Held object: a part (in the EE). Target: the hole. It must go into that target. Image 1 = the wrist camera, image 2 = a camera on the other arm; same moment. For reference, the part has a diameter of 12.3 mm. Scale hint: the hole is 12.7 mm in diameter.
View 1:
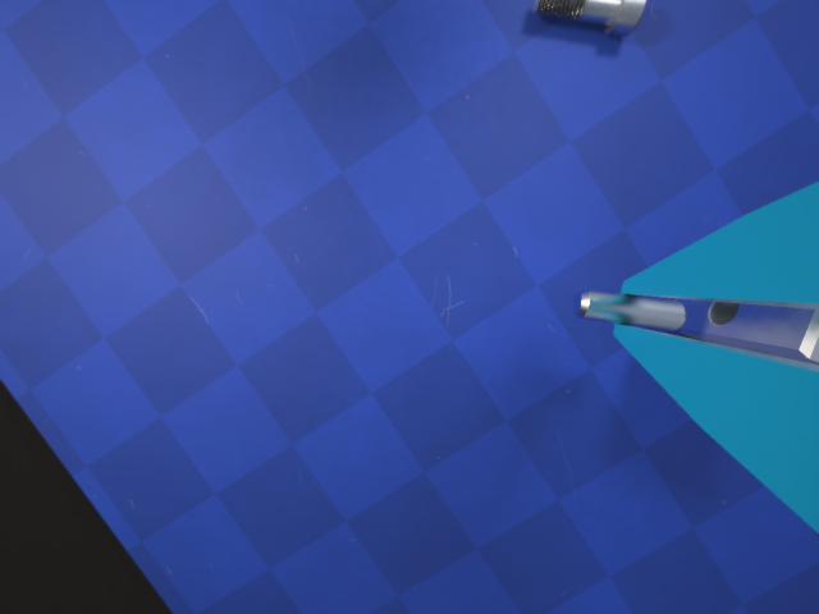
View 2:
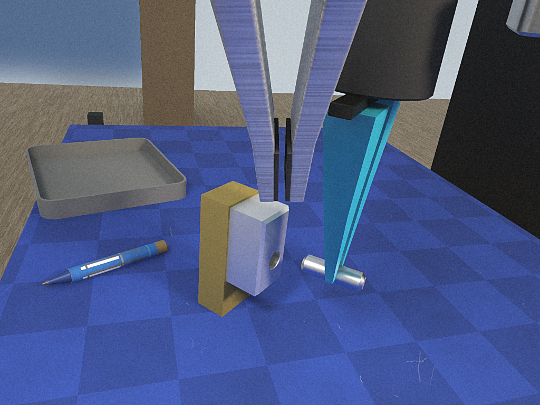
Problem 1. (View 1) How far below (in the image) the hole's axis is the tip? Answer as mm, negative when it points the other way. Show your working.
Tip at (678, 317), hole at (722, 309)
Gap along the axis ≈ 16.9 mm
Pushed straight in, it lands at (719, 329)
Its miss has a component of 20.4 px down in the image
Scale that way ≈ 2.61 px/mm
Offset = 20.4 / 2.61 = 7.8 mm
=> +7.8
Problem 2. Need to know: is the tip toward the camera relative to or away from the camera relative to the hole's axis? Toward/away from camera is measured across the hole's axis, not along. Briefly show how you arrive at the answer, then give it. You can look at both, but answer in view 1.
View 1: tip at (678, 317), hole at (722, 309)
View 2: tip at (303, 262), hole at (274, 260)
Let g be the gap along the axis, d the offset away from view 1's camera, and s the offset downward in view 1
s ≈ 7.8 mm
In view 1 it looks 11.3 mm out along the axis: 0.79 g + 0.62 d - 0.02 s = 11.3
In view 2 it looks -6.5 mm across the axis (down is positive): 0.87 d - 0.5 s = -6.5
Solving: g = 16.8 mm, d = -3.0 mm
=> Toward
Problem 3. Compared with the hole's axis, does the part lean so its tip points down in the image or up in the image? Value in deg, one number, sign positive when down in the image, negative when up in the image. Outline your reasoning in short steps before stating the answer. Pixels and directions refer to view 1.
Tip at (678, 317)
30 mm back along its center line: (602, 306)
If it were straight, that would be at (605, 294)
The difference has a component of 12.1 px down in the image
At about 2.57 px/mm, that's 12.1 / 2.57 = 4.7 mm
Its rear end leans asin(4.7 / 30) = 9° that way, so its tip points up in the image
=> -9
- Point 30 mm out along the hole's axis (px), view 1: (651, 287)
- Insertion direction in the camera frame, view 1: [0.95, 0.30, 0.00]
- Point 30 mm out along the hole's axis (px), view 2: (314, 278)
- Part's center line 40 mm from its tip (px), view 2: (363, 283)
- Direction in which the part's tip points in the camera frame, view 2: [-0.90, -0.27, 0.35]
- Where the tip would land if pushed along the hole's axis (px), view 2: (281, 252)
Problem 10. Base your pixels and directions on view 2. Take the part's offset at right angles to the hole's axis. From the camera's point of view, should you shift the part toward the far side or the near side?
The near side
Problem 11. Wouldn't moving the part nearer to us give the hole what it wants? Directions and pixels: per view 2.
Yes
